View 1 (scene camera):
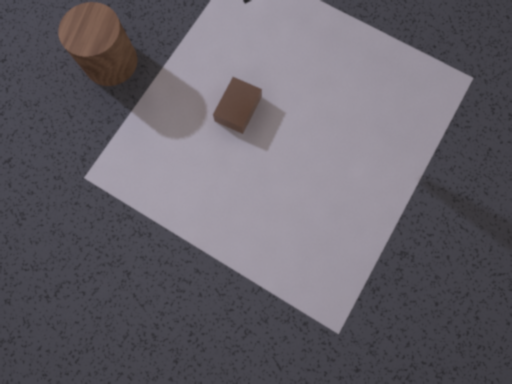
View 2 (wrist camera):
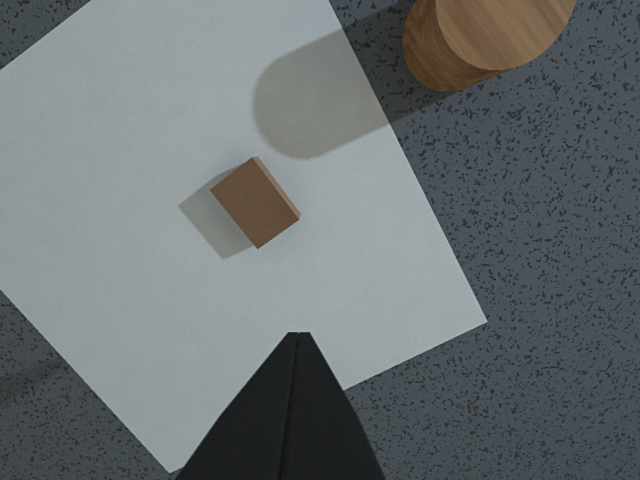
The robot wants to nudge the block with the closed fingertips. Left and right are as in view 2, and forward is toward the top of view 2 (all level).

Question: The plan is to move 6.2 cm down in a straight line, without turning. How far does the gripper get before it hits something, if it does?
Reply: All the way
